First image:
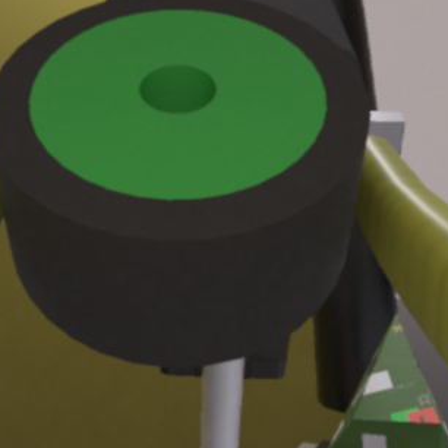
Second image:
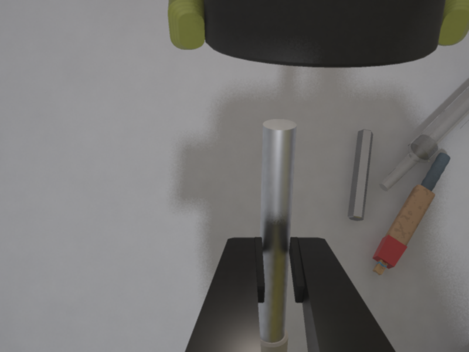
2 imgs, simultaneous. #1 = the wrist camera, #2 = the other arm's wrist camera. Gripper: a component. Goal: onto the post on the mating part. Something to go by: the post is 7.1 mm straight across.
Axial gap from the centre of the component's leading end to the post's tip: 16 mm
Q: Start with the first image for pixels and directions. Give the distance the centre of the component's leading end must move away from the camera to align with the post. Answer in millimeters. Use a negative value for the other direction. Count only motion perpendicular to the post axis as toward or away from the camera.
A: +3
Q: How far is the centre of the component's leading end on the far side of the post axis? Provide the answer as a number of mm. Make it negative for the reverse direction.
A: -3
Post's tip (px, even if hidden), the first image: (227, 272)
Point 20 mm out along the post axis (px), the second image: (283, 26)
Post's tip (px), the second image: (279, 124)
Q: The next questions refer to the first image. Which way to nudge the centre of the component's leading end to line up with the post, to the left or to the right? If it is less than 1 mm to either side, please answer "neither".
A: Right
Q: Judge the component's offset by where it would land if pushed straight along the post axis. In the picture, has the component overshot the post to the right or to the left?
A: It has overshot to the left.
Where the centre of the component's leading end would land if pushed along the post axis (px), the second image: (311, 119)
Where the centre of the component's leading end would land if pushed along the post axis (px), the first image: (179, 287)
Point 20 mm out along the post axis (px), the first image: (231, 179)
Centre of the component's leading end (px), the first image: (179, 212)
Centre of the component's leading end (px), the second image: (317, 42)
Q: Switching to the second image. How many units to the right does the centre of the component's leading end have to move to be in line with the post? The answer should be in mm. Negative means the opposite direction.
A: -7
